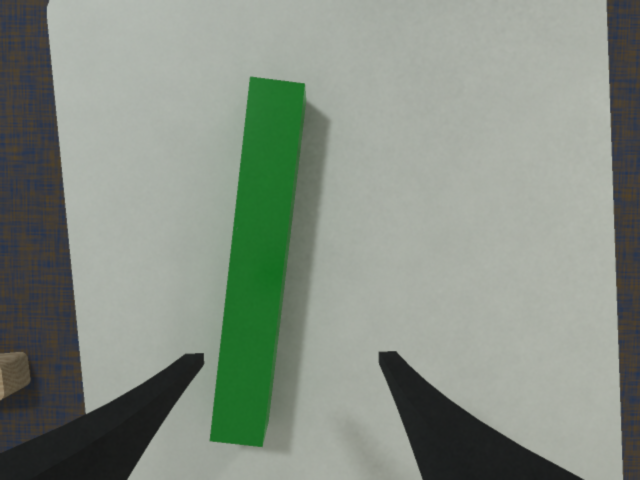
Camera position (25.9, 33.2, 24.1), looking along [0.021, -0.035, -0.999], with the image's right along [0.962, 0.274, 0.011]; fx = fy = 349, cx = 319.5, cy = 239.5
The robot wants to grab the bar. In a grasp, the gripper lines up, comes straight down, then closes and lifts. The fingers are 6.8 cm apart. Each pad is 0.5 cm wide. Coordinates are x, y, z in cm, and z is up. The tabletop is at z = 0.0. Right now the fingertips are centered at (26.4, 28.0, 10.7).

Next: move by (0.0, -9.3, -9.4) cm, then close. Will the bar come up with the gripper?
No

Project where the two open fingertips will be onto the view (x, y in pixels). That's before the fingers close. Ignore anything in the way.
(212, 436) and (314, 435)

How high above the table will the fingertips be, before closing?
1.3 cm

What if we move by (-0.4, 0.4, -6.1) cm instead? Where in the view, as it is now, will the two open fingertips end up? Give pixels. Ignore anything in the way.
(233, 308) and (353, 307)
